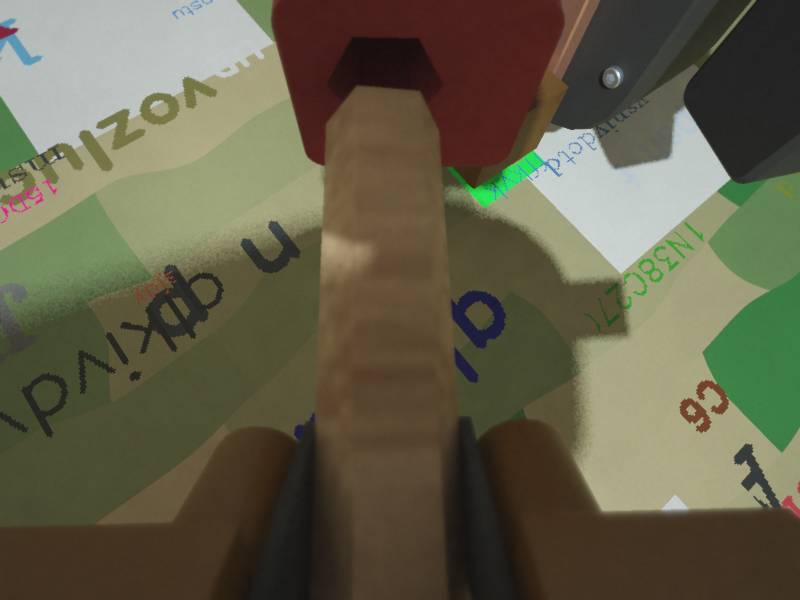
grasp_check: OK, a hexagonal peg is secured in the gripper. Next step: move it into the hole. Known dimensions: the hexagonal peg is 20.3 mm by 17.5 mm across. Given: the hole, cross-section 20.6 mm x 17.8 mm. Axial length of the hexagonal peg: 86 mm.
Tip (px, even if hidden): [383, 125]
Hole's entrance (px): [385, 84]
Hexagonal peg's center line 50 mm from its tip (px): [388, 413]
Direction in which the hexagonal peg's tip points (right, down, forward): [-0.03, -0.94, 0.33]
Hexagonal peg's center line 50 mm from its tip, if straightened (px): [388, 413]
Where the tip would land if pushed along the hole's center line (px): [383, 103]

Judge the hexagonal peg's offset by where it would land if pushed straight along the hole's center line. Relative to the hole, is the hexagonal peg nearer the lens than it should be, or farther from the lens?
Farther

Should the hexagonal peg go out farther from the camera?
No

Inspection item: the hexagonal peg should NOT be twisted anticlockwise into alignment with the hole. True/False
False

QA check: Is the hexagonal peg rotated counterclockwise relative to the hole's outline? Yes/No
No
